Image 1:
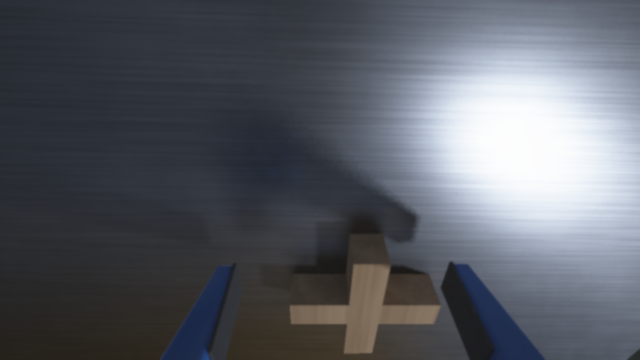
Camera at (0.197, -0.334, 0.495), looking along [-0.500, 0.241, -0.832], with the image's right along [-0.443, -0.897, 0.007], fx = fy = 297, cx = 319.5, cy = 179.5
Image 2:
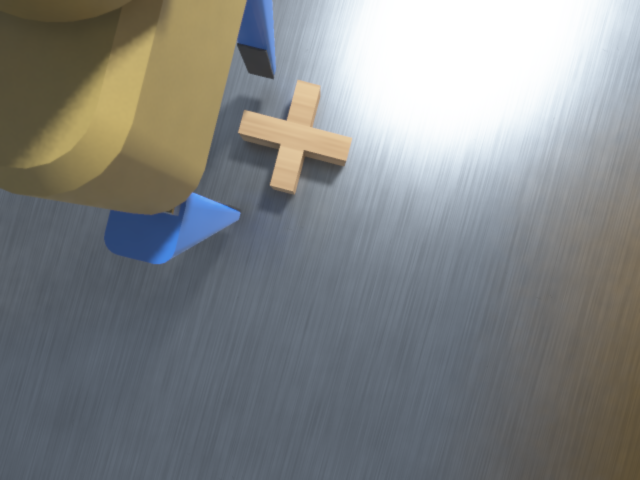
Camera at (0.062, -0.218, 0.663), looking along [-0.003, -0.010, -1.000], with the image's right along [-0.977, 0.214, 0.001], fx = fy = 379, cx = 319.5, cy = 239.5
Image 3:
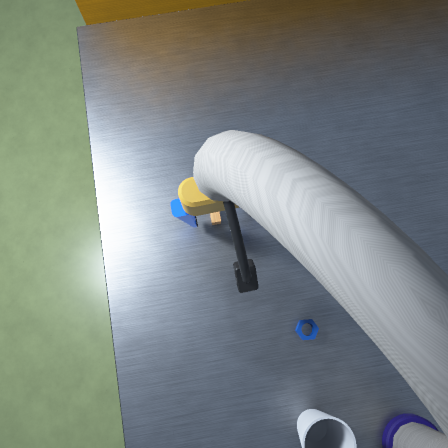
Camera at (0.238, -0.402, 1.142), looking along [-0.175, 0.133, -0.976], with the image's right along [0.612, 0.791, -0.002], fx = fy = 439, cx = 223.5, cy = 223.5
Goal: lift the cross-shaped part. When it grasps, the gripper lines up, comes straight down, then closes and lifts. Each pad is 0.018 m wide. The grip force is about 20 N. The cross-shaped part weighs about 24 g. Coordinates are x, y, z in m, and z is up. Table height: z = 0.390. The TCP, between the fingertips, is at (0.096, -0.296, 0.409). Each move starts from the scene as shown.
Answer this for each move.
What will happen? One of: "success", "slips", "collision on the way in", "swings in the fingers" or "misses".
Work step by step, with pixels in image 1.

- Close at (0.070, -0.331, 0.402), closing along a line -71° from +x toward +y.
Open fingertips: (358, 312) and (522, 222)
Their height above the table: 0.012 m
Way in: a finger hits the cross-shaped part at (368, 330).
Answer: collision on the way in

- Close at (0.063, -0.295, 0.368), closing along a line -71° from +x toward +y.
Open fingertips: (307, 285) and (420, 212)
Their height above the table: -0.022 m
Way in: a finger hits the table at (424, 229).
Answer: collision on the way in
